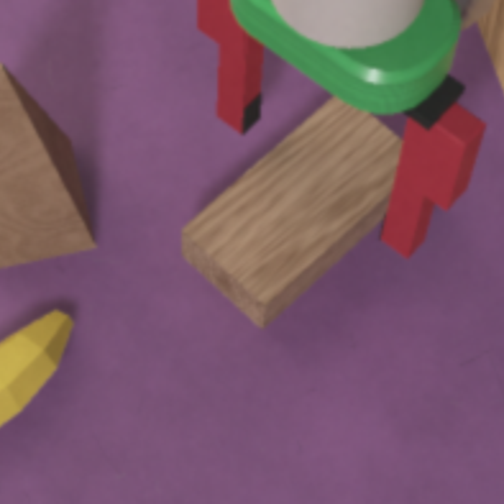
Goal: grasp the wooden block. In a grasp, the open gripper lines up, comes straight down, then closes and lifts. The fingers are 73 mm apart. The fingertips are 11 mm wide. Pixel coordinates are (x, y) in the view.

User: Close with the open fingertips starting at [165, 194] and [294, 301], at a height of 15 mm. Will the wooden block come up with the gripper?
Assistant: Yes
